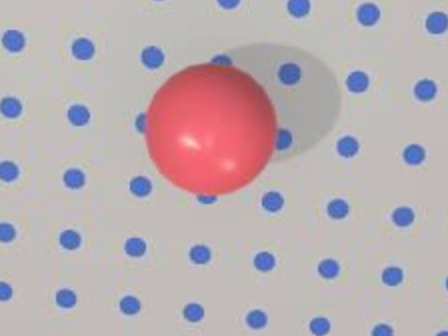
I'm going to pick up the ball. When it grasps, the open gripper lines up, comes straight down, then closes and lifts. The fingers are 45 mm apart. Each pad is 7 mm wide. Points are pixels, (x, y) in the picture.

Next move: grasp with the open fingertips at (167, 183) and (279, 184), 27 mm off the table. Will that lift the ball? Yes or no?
No
